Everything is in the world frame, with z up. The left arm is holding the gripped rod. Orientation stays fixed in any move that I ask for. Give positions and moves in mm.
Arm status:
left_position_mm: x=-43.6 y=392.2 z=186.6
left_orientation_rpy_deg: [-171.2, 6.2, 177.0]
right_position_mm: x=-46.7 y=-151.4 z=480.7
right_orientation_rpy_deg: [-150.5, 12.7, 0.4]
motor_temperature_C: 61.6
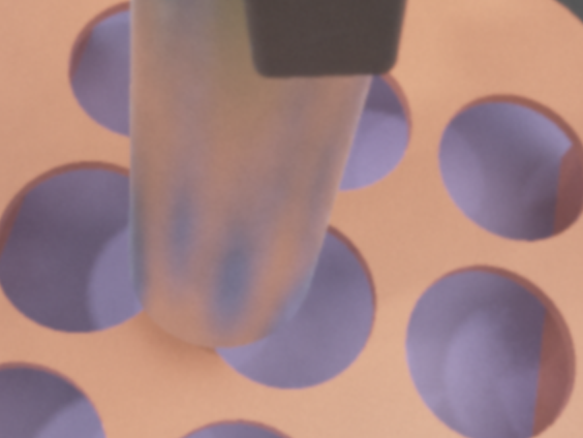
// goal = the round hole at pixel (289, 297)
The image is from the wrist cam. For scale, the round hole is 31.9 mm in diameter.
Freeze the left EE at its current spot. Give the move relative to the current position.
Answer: x=0.0 y=0.0 z=0.0
